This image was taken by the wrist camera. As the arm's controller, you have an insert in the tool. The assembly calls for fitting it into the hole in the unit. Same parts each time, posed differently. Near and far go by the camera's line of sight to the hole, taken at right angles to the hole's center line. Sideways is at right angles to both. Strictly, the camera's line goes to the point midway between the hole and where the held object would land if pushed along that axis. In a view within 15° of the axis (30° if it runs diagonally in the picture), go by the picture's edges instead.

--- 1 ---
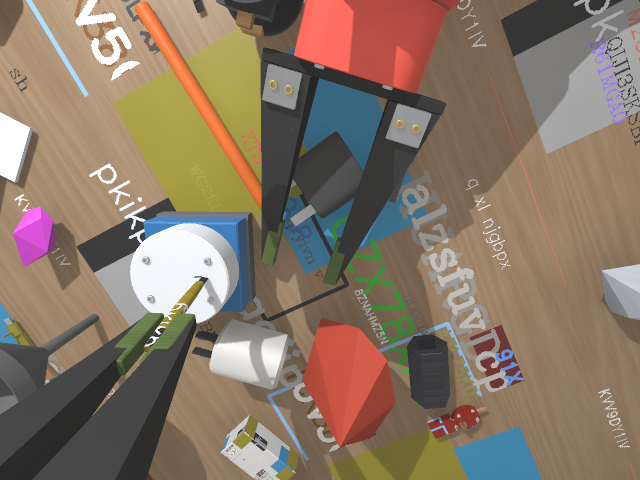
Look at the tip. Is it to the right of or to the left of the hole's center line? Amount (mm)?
Right, 3.8 mm
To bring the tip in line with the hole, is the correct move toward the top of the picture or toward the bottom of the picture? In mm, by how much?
0.0 mm
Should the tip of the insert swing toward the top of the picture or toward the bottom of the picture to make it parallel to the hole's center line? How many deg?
Down, 10 degrees
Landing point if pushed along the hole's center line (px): [204, 277]
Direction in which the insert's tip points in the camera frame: [0.08, -0.40, 0.91]

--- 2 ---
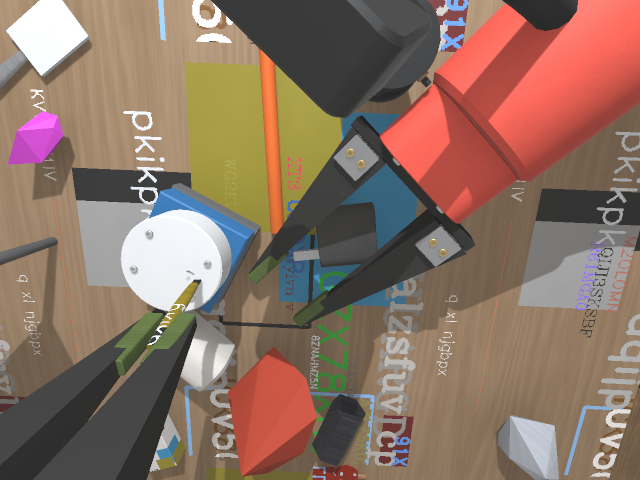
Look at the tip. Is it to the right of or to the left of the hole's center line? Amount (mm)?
Right, 3.9 mm
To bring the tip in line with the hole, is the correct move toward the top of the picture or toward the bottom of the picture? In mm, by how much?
Up, 3.7 mm
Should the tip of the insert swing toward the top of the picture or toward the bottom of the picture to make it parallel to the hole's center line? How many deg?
Down, 7 degrees
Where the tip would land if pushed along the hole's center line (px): [198, 279]
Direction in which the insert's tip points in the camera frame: [-0.02, -0.37, 0.93]

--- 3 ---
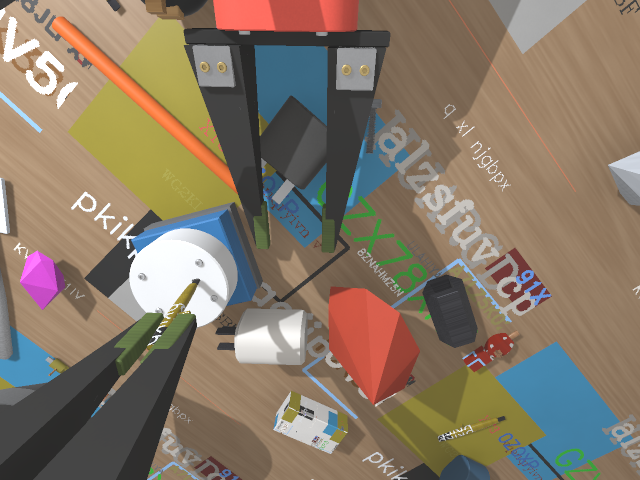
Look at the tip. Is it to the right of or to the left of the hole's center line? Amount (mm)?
Right, 0.6 mm
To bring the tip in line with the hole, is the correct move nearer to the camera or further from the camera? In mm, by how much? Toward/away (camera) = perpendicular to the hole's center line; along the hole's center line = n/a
Further, 1.1 mm
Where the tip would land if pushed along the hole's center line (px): [197, 279]
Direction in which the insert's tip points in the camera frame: [-0.03, -0.36, 0.93]

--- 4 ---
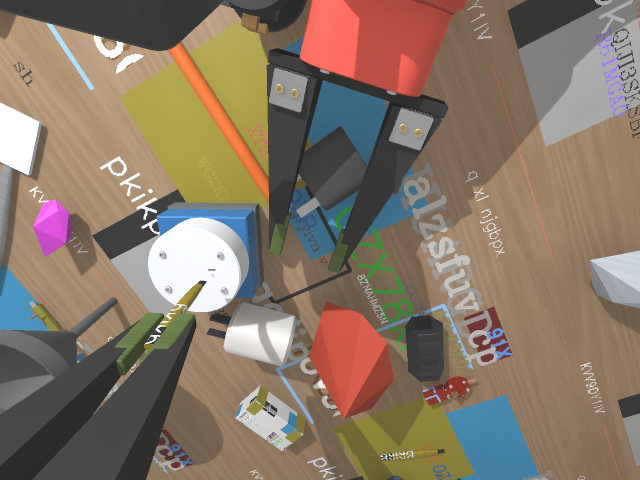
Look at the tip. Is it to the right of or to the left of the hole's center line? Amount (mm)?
0.0 mm
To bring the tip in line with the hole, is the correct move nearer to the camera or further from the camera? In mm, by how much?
0.0 mm
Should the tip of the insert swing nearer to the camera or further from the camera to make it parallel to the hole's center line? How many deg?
0 degrees
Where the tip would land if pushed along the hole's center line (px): [211, 270]
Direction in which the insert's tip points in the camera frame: [0.05, -0.35, 0.94]

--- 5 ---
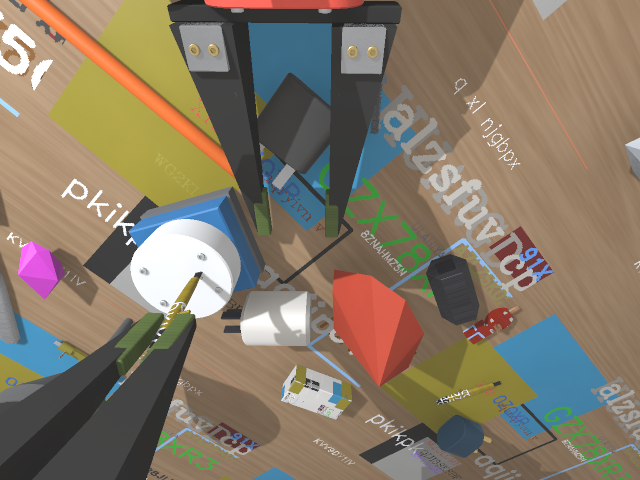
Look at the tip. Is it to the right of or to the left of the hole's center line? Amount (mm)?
0.0 mm
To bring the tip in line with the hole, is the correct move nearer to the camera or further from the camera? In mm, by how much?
0.0 mm
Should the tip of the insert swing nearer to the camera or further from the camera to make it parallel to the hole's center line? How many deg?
0 degrees
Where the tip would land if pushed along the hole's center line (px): [198, 273]
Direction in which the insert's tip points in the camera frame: [0.01, -0.47, 0.88]

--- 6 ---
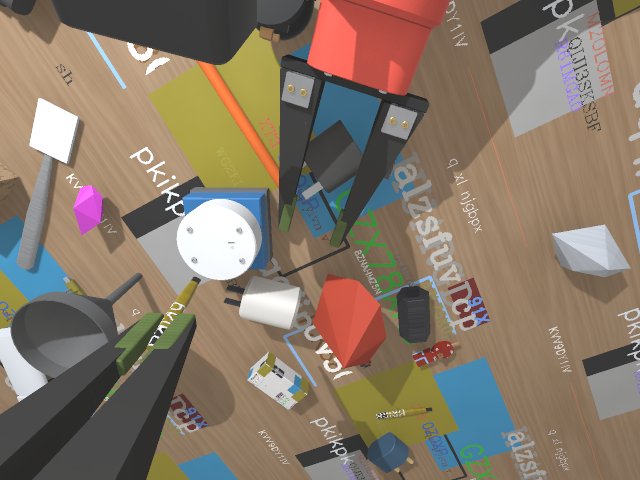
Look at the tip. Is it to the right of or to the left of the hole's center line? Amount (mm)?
Left, 4.1 mm
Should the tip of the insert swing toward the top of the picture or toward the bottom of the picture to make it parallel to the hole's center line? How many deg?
Down, 2 degrees
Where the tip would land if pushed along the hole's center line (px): [226, 242]
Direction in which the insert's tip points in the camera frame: [-0.02, -0.39, 0.92]

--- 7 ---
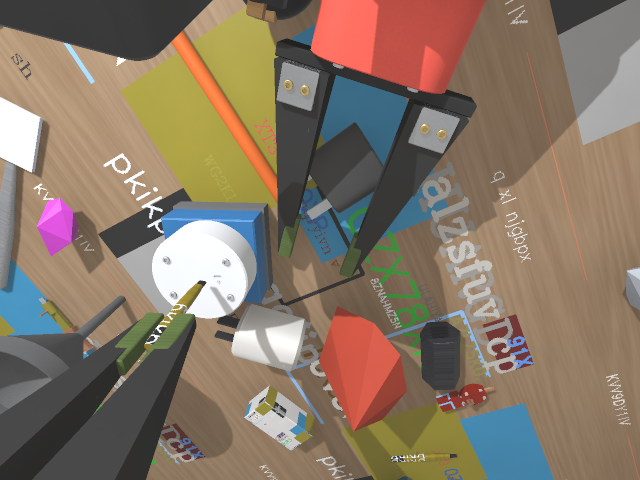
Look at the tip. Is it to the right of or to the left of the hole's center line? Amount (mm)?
Left, 4.9 mm
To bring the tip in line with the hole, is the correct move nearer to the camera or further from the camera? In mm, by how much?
Nearer, 4.3 mm
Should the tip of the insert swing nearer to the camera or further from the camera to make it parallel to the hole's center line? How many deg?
Nearer, 4 degrees
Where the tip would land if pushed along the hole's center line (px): [206, 276]
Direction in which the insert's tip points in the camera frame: [0.05, -0.35, 0.94]

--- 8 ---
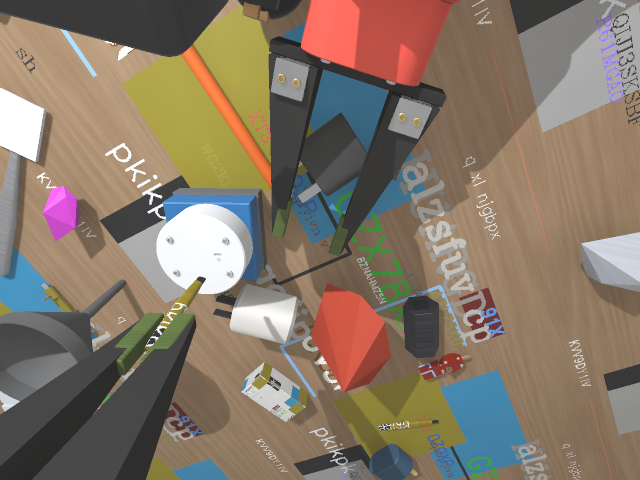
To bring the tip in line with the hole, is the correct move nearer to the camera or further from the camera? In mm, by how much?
Nearer, 1.2 mm
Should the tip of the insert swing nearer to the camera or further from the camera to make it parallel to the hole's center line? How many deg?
0 degrees
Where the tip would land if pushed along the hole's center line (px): [217, 256]
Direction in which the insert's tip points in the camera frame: [0.05, -0.40, 0.91]
